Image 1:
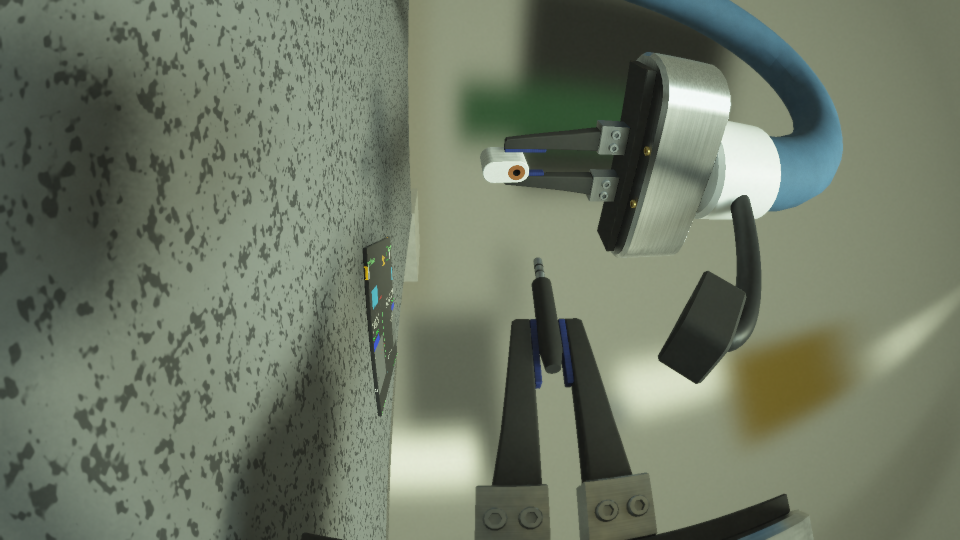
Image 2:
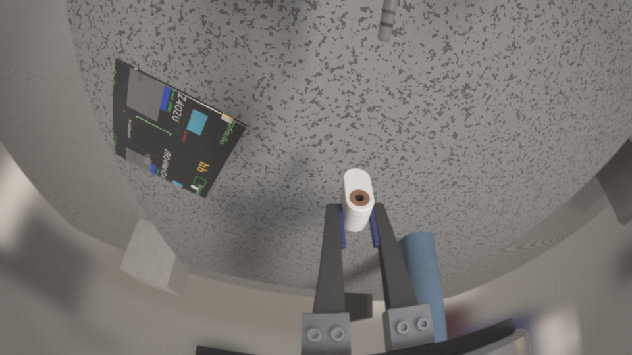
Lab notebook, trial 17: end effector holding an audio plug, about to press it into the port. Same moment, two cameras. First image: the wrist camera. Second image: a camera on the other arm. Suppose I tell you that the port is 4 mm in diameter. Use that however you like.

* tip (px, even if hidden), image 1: (537, 260)
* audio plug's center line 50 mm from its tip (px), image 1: (553, 368)
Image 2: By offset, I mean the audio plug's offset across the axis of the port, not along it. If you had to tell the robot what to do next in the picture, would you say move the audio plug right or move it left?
I'd say move it right.
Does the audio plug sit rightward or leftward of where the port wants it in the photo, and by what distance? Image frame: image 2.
Leftward, 2 mm
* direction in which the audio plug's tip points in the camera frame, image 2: [-0.09, 0.75, 0.66]
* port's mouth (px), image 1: (516, 172)
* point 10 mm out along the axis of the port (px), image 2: (363, 182)
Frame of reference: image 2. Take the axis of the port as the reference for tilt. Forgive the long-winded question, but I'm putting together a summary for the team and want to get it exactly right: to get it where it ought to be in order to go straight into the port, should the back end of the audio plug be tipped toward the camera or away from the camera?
Toward
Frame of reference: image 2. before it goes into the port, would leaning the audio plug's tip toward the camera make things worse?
yes
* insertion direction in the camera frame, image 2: [0.00, 0.68, 0.73]
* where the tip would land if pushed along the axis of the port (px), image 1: (513, 175)
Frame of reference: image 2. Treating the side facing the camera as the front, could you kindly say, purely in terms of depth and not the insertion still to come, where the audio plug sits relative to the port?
Behind it
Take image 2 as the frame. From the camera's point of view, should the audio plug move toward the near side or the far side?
Toward the near side.
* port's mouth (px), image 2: (359, 197)
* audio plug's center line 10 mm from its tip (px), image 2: (390, 5)
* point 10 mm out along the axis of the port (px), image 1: (519, 182)
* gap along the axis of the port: 65 mm
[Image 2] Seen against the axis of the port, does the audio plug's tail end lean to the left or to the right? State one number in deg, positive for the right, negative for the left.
3
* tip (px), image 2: (383, 40)
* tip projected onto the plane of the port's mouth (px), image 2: (355, 194)
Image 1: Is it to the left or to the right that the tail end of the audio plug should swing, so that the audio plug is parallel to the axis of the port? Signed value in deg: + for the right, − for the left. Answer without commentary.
4
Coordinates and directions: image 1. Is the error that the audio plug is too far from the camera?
Yes
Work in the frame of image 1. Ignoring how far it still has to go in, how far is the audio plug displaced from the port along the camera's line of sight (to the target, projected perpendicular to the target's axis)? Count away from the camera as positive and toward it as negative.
+1 mm
